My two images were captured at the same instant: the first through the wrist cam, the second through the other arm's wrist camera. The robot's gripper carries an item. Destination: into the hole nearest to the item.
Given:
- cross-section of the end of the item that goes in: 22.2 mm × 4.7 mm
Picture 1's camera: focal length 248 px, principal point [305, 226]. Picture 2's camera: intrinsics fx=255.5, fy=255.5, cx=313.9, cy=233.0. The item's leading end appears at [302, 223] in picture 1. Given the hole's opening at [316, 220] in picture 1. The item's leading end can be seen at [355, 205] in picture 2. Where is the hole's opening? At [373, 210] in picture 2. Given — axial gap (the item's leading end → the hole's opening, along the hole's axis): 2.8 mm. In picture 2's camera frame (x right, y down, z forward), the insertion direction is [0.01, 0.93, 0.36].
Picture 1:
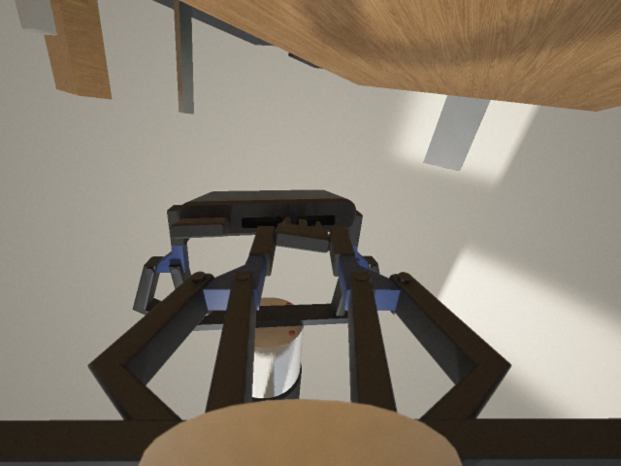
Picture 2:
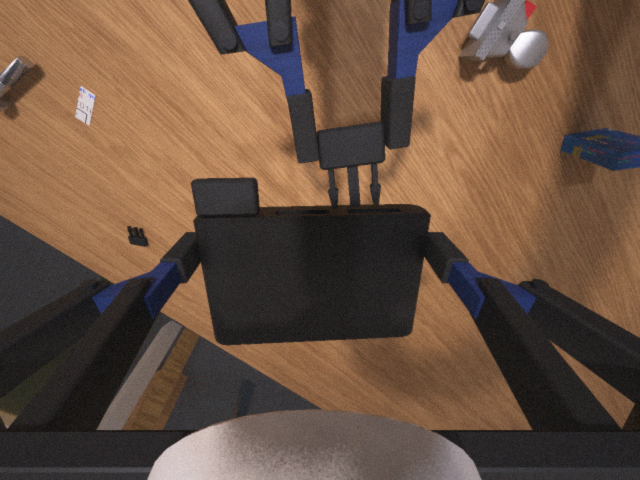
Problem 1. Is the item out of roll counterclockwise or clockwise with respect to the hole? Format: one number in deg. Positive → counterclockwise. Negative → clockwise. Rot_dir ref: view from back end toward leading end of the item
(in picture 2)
-9
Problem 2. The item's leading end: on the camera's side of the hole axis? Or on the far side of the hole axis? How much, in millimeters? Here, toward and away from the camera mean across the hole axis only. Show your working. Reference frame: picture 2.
Picture 2: leading end at [355, 205], hole at [373, 210]
Picture 1: leading end at [302, 223], hole at [316, 220]
Let g be the gap along the axis, d the offset away from picture 2's camera, and s the offset to the right in picture 2
s ≈ -8.3 mm
In picture 2 it looks 1.9 mm out along the axis: 0.96 g + 0.27 d + 0.01 s = 1.9
In picture 1 it looks -6.9 mm across the axis (right is positive): 0.83 d + 0.55 s = -6.9
Solving: g = 2.9 mm, d = -2.8 mm
Answer: camera's side, 2.8 mm
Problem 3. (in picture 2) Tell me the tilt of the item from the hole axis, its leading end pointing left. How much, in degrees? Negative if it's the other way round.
-7
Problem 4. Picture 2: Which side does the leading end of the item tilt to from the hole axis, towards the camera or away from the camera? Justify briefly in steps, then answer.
If it were straight, the item would be seen about 76° from end-on
It's seen about 70° from end-on
Its back end leans 76 - 70 = 6° towards the camera, so its leading end points away from the camera
Answer: away
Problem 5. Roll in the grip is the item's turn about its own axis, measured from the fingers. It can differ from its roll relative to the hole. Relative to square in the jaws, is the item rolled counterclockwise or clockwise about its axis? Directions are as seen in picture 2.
clockwise
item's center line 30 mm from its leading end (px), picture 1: [302, 240]
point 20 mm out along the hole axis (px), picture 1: [323, 228]
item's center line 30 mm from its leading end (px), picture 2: [349, 132]
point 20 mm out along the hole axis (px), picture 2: [377, 164]
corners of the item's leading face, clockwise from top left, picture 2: [332, 205], [377, 201], [379, 204], [332, 209]
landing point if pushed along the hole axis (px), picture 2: [354, 211]
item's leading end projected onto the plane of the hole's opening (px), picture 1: [301, 222]
